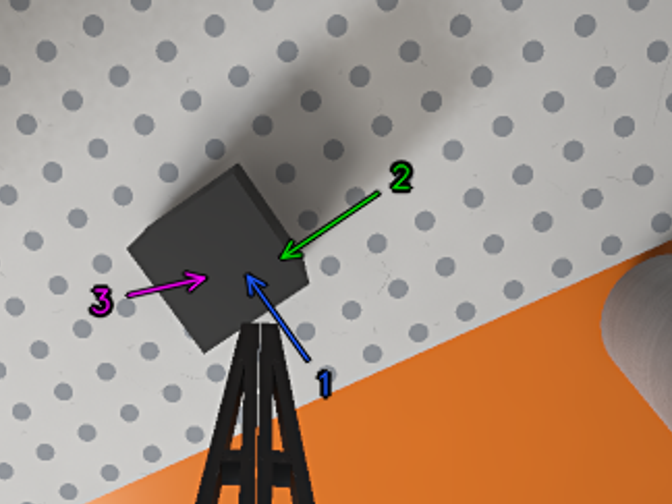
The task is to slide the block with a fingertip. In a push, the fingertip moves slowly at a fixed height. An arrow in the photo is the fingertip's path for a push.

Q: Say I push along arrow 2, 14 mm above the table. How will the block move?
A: It slides, and turns clockwise by about 25° (seen from above).
